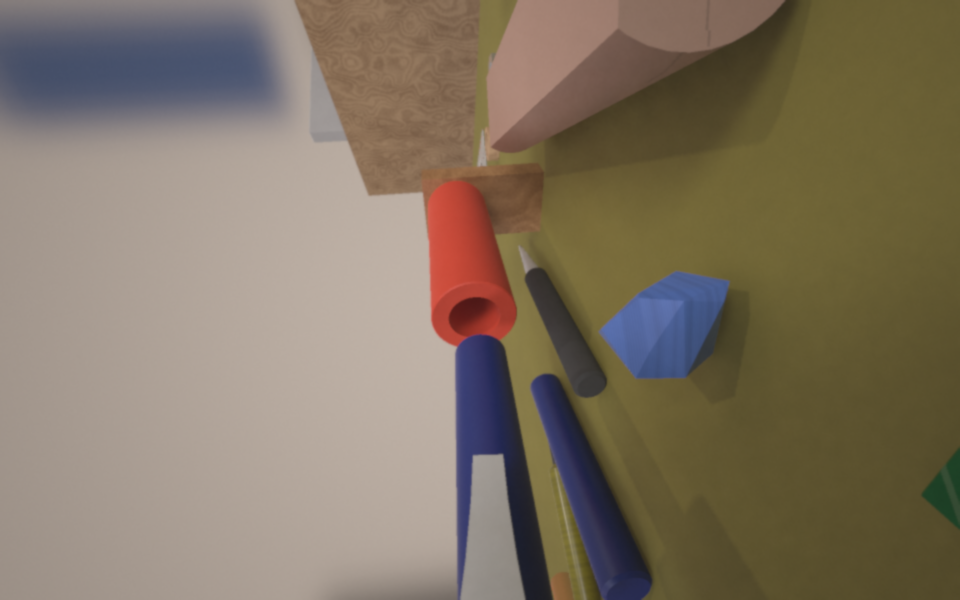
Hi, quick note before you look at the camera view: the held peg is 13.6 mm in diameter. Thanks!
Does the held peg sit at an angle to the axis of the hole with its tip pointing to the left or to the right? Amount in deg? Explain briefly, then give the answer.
Tip at (480, 353)
30 mm back along its center line: (489, 440)
If it were straight, that would be at (496, 453)
The difference has a component of 5.3 px to the left
At about 4.82 px/mm, that's 5.3 / 4.82 = 1.1 mm
Its tail end leans asin(1.1 / 30) = 2° that way, so its tip points to the right
Final answer: Right, 2°

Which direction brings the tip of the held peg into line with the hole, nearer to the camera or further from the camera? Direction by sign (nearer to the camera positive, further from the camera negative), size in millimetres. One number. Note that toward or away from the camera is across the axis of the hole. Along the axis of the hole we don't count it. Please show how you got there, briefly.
Tip at (480, 353), hole at (474, 317)
Gap along the axis ≈ 15.3 mm
Pushed straight in, it lands at (474, 317)
Its miss has a component of 0.8 px nearer to the camera
Scale that way ≈ 2.58 px/mm
Offset = 0.8 / 2.58 = 0.3 mm
Final answer: -0.3

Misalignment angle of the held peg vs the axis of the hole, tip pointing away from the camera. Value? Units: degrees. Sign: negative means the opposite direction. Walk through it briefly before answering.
If it were straight, the held peg would be seen about 45° from end-on
It's seen about 37° from end-on
Its tail end leans 45 - 37 = 8° nearer to the camera, so its tip points further from the camera
Final answer: 8

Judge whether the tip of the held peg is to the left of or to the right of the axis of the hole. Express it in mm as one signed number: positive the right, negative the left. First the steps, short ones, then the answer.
Tip at (480, 353), hole at (474, 317)
Gap along the axis ≈ 15.3 mm
Pushed straight in, it lands at (474, 317)
Its miss has a component of 0.1 px to the left
Scale that way ≈ 3.36 px/mm
Offset = 0.1 / 3.36 = 0.0 mm
Final answer: 0.0

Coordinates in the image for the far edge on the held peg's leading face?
(482, 369)

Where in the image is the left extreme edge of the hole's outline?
(448, 322)

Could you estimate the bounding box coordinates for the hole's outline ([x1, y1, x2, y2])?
[448, 296, 500, 337]

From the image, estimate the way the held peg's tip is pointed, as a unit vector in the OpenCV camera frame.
[-0.06, -0.48, 0.87]

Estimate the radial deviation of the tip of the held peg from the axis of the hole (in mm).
0.3 mm
